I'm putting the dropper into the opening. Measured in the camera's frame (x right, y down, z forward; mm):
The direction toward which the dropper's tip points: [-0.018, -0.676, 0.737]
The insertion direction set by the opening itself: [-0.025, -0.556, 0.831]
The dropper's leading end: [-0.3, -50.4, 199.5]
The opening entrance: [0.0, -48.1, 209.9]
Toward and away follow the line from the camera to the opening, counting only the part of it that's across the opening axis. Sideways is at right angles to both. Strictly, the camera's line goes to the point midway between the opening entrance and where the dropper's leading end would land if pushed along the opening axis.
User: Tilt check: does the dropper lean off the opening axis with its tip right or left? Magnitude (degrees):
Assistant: 1 deg right
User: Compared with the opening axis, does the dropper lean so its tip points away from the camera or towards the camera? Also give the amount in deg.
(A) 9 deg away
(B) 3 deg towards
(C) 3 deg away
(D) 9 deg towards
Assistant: D
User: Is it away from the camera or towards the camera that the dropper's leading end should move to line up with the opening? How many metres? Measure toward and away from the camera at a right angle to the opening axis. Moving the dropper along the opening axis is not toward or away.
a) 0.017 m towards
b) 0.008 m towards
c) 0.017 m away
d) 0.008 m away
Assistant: d
